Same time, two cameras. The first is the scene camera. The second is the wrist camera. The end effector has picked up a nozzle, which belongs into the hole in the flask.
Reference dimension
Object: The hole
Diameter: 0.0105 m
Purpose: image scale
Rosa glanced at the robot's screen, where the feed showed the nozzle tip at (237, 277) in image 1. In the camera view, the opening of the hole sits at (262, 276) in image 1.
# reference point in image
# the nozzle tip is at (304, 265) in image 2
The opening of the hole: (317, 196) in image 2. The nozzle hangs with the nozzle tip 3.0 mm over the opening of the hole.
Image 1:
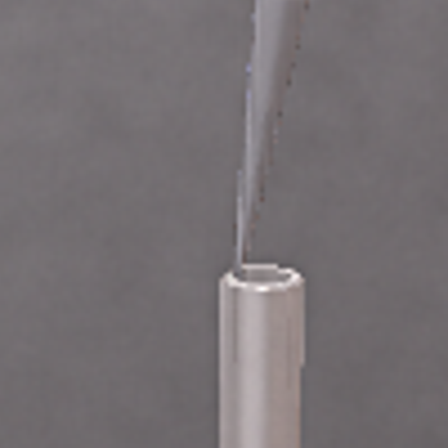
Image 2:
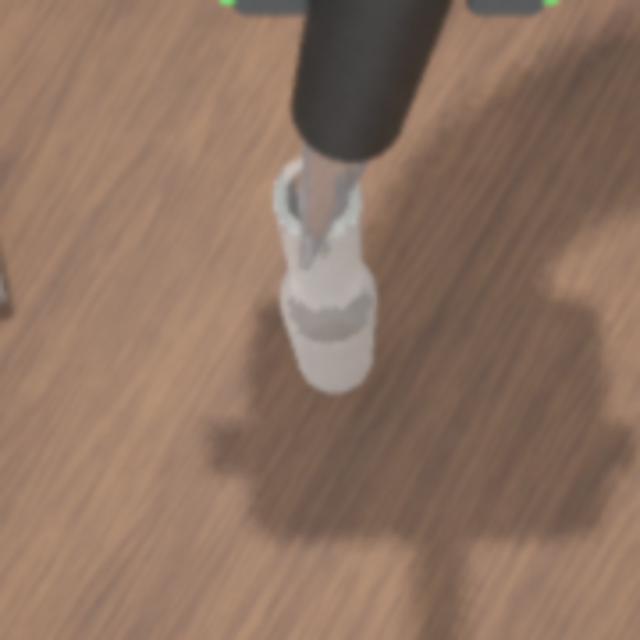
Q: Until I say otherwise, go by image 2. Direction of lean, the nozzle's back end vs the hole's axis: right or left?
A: right

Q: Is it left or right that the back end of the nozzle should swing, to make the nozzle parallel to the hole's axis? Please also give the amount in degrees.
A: left, 8 degrees

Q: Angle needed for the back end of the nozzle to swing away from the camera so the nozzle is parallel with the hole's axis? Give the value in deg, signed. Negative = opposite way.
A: -4

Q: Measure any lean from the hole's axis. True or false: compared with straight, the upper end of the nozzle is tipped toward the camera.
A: False

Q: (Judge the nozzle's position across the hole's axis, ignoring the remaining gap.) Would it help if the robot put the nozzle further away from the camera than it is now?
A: Yes

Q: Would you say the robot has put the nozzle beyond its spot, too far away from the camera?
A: No

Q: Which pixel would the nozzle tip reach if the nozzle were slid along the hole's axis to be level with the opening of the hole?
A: (305, 270)

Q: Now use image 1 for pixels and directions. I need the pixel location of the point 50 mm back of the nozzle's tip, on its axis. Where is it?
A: (281, 3)

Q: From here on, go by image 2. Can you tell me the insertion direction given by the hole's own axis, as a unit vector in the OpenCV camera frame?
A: [0.00, 0.12, 0.99]

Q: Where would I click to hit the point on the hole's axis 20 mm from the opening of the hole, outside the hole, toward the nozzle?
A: (312, 153)

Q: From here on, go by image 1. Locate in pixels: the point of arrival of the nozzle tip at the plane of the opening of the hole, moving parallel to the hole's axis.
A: (236, 294)

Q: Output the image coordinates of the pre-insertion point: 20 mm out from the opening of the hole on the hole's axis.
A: (263, 169)

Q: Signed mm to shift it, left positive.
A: -4.5 mm

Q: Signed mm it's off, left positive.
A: 4.5 mm

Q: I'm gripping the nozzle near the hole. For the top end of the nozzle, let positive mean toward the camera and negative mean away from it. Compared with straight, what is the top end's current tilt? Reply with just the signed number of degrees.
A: -3

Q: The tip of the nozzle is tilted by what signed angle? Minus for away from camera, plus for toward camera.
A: +3°
